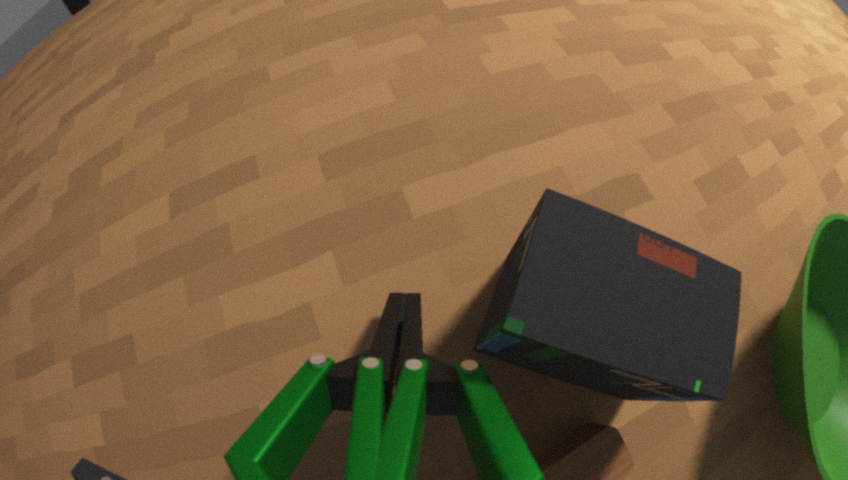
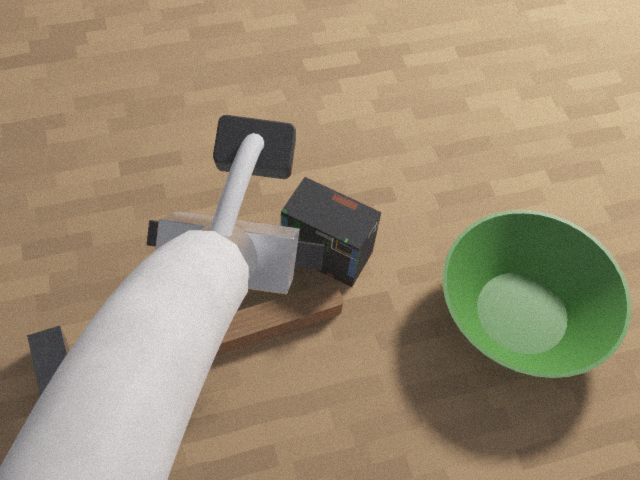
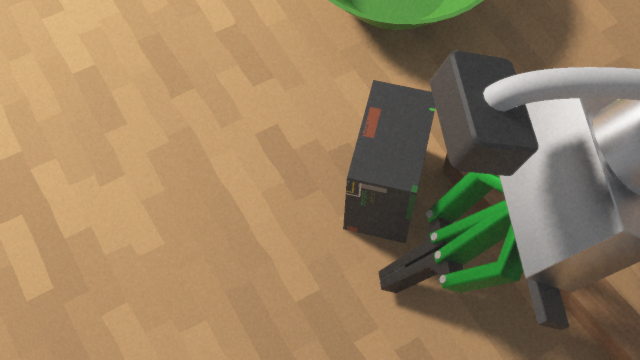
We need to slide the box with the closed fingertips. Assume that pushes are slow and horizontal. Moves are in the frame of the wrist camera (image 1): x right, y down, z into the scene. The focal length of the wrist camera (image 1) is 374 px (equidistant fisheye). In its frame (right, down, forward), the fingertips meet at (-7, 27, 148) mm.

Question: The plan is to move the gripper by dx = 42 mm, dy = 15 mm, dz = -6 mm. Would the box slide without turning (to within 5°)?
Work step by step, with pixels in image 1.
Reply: The push goes from (405, 307) to (511, 346).
In image 1, it goes mostly right.
The center of mass is at (599, 319). Projected to the push's height, it's at (571, 330).
The push's line passes below the center of mass.
Pushing right, below the center of mass, turns it counterclockwise.
Answer: No

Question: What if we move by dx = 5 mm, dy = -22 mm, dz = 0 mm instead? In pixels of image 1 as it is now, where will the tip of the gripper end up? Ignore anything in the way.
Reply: (418, 252)
